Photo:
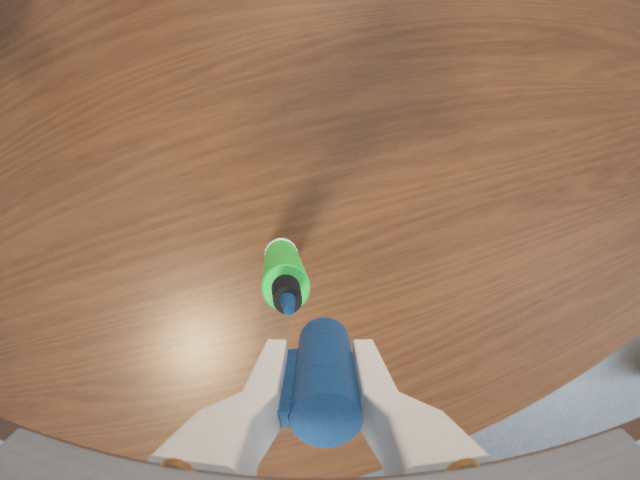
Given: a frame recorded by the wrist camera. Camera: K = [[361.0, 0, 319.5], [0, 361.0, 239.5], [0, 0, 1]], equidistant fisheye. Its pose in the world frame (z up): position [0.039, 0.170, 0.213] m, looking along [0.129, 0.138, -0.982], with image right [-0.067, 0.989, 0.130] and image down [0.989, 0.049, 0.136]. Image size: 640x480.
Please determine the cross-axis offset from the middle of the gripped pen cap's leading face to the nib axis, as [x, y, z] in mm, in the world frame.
[-5.1, -9.6, 0.0]

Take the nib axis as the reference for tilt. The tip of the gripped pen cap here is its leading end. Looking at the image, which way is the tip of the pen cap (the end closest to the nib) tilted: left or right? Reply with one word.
right

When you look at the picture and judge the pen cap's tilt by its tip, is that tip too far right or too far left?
The tip is too far right.

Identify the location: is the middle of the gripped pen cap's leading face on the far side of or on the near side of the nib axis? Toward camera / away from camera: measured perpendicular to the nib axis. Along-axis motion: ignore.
far side

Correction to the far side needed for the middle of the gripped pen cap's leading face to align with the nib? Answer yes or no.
no

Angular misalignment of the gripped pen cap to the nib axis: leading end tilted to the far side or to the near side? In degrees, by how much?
0°

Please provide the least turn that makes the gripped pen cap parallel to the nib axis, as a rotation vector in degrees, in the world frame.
[-7, -3, 0]

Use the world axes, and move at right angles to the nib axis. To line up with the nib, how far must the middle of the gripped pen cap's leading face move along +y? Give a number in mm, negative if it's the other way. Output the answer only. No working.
-9.6

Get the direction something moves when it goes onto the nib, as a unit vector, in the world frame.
[0.00, 0.00, -1.00]

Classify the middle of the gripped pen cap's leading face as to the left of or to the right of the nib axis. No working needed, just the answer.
right

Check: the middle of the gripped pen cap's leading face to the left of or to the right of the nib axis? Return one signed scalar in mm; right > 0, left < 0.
7.7

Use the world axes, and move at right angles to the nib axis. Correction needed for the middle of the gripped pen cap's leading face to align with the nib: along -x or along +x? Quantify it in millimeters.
5.1 mm -x

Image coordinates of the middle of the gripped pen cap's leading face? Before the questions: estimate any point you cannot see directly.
(324, 339)

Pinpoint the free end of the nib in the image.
(289, 310)

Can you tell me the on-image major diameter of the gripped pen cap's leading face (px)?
50

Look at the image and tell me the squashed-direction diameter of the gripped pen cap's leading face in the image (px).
44

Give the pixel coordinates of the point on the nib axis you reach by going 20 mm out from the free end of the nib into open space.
(293, 336)

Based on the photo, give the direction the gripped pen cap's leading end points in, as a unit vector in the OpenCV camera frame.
[0.00, -0.17, 0.98]

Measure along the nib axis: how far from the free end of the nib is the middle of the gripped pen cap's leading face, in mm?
9.9 mm

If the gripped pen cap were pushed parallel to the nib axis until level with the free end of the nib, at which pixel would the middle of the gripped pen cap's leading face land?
(319, 326)
